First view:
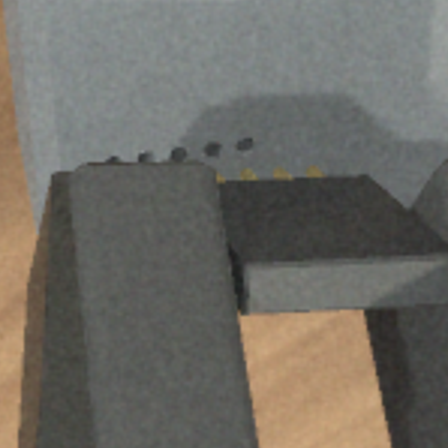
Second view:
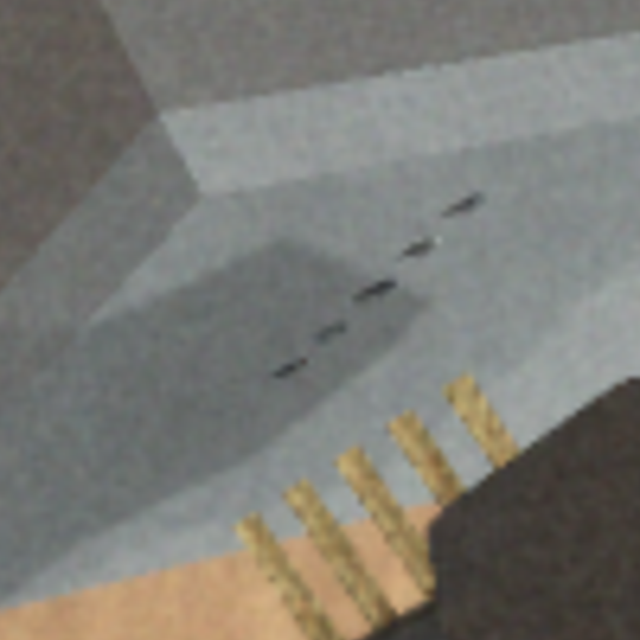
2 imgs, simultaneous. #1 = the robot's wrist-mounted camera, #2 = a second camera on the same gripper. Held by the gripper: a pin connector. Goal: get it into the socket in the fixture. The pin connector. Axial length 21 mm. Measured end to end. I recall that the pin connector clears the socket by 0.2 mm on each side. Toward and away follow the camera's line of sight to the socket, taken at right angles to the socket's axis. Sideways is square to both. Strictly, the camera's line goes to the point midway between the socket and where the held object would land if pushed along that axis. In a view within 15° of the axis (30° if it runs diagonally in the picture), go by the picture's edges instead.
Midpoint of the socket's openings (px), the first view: (179, 155)
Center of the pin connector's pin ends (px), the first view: (246, 174)
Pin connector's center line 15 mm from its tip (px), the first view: (317, 250)
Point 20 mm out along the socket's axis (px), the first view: (236, 324)
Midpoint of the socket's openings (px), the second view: (372, 293)
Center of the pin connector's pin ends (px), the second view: (345, 452)
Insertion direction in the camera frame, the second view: [-0.37, -0.89, 0.28]
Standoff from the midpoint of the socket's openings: 4 mm
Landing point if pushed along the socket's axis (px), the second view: (299, 360)
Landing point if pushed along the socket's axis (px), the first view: (235, 148)
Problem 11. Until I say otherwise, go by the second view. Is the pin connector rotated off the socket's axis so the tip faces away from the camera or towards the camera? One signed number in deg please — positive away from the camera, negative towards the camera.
-14.6
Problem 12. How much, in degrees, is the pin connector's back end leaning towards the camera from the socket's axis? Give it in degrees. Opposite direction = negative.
-14.6
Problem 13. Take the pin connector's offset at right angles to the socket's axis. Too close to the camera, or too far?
Too far.
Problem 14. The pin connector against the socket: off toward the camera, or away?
away
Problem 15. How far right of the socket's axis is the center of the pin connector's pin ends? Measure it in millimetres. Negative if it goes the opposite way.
-3
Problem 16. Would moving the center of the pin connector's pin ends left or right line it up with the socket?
Right
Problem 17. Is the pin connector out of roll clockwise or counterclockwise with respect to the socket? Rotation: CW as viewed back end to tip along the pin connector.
Clockwise
